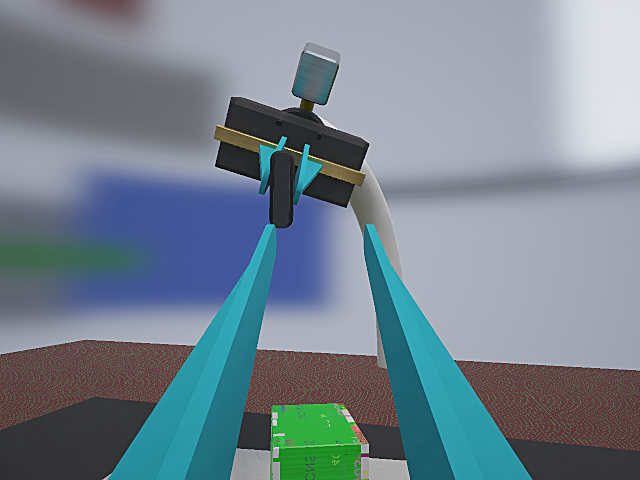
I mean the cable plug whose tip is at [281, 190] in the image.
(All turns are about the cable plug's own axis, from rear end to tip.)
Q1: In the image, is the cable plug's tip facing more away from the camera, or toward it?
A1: Toward

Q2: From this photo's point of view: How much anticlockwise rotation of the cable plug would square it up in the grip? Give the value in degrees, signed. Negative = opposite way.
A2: -16

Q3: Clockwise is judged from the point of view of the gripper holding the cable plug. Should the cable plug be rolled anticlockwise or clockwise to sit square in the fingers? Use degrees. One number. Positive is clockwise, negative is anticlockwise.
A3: -16

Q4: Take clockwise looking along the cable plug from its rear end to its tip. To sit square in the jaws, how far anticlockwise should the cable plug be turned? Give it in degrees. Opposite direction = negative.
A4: 16
